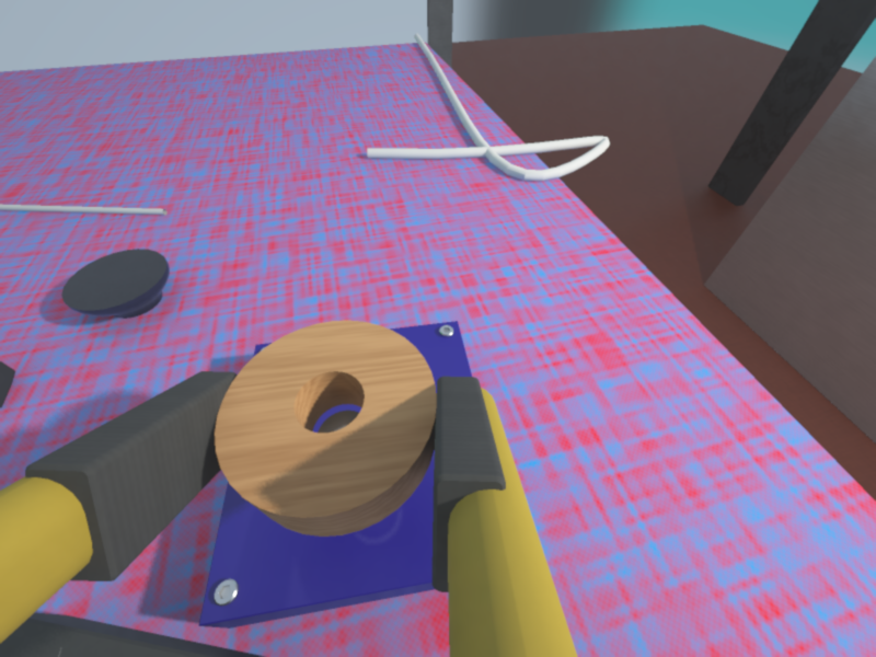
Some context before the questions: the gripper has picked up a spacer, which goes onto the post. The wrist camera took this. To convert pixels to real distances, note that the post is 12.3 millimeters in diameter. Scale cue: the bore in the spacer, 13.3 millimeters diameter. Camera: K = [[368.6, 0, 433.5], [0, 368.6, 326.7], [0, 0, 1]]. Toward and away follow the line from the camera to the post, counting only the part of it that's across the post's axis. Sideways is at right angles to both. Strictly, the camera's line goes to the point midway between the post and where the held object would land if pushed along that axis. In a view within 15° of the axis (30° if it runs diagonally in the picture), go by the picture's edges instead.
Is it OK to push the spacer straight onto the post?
Yes. It's lined up and straight, so guide it straight on.
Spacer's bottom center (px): [343, 431]
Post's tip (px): [344, 434]
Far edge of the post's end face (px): [334, 413]
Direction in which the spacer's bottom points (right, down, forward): [0.00, 0.65, 0.76]
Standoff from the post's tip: 2 mm
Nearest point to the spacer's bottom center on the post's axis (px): [342, 431]
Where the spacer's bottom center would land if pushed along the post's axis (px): [344, 434]
